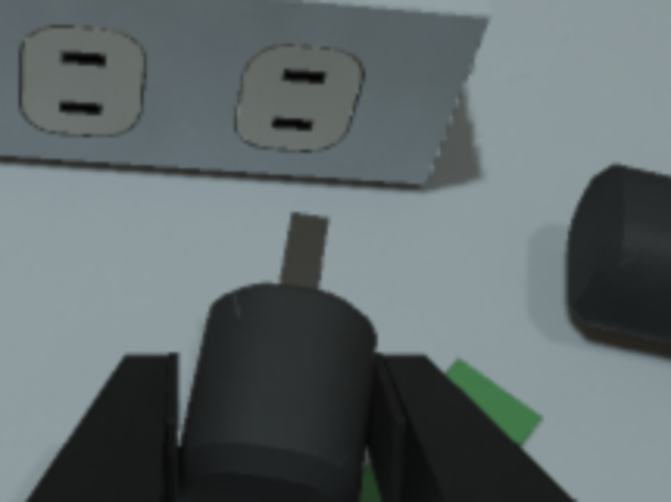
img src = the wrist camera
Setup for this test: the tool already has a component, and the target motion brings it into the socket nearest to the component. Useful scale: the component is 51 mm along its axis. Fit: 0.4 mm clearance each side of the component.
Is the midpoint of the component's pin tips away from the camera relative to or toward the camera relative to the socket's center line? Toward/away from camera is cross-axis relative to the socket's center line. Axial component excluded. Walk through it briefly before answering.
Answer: Tip at (307, 239), socket at (298, 100)
Gap along the axis ≈ 35.6 mm
Pushed straight in, it lands at (294, 89)
Its miss has a component of 11.8 px toward the camera
Scale that way ≈ 3.78 px/mm
Offset = 11.8 / 3.78 = 3.1 mm
=> Toward
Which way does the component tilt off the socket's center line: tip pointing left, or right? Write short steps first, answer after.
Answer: Tip at (307, 239)
30 mm back along its center line: (282, 392)
If it were straight, that would be at (320, 394)
The difference has a component of 38.0 px left
At about 6.59 px/mm, that's 38.0 / 6.59 = 5.8 mm
Its tail end leans asin(5.8 / 30) = 11° that way, so its tip points right
=> Right
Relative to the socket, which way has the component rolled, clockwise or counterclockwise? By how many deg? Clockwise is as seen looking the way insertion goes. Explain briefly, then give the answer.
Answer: Across its tip, its midline runs from (288, 237) to (326, 242)
Matched to the socket, that would run from (289, 235) to (325, 243)
So it's rolled about 6° counterclockwise
=> Counterclockwise, 6 degrees
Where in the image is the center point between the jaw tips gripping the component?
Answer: (274, 401)
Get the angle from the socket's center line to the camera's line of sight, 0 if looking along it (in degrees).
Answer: 46 degrees
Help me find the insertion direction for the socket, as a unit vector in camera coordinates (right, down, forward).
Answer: [-0.06, -0.76, 0.65]
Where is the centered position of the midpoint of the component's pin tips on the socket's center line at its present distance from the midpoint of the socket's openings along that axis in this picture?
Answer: (311, 250)
